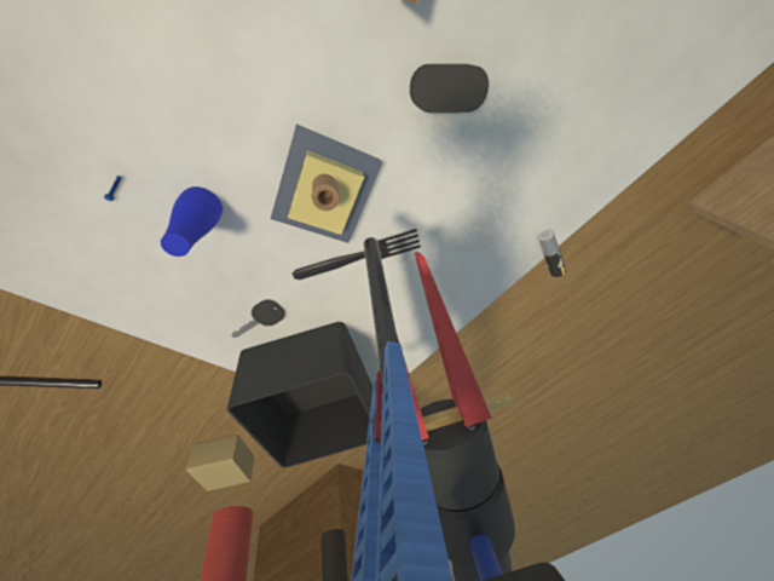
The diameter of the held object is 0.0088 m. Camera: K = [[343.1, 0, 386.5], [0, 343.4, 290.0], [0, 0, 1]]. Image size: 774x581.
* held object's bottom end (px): [370, 243]
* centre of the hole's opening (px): [325, 198]
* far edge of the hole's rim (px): [327, 205]
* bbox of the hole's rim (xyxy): [318, 191, 333, 205]
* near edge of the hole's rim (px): [324, 191]
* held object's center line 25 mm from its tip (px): [374, 266]
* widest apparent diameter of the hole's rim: 15 px
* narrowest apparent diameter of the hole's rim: 14 px
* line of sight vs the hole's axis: 22 degrees
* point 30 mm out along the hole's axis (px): [326, 218]
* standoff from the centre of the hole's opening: 35.4 mm
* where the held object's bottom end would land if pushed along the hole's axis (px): [364, 218]
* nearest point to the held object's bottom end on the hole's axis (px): [327, 222]
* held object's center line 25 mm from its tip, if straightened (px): [376, 266]

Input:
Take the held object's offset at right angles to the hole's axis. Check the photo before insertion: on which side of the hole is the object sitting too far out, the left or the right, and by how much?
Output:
The right, 22.5 mm

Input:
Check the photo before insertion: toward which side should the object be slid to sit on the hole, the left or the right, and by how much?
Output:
The left, 22.5 mm

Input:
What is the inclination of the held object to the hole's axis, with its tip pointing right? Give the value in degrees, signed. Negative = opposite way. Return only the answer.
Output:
3

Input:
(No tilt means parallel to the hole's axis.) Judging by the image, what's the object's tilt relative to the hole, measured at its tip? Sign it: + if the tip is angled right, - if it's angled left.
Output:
3°

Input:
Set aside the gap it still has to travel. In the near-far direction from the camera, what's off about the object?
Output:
It's too far from the camera.

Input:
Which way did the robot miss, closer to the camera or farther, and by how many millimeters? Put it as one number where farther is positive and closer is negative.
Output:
+17.6 mm
